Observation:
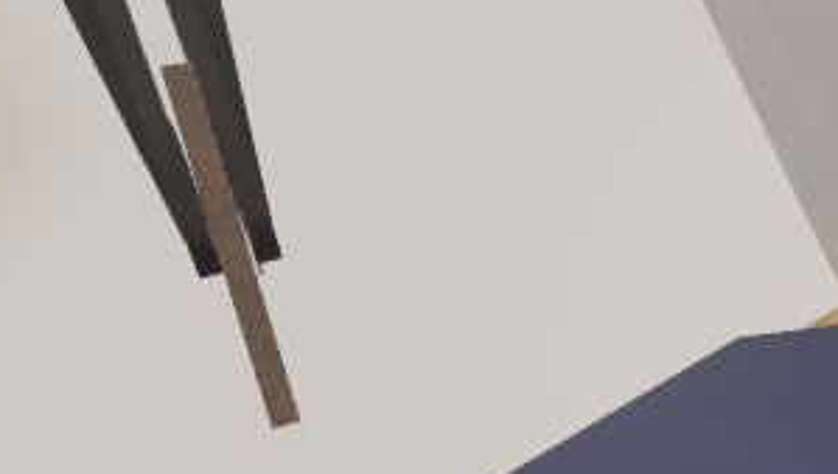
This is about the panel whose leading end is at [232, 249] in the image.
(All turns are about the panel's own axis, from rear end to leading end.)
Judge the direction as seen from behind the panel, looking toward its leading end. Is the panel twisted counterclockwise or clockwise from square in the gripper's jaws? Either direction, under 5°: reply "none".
none
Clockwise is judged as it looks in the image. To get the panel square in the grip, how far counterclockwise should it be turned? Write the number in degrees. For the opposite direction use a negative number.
3
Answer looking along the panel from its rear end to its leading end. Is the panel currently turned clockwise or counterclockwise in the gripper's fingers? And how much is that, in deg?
counterclockwise, 3°
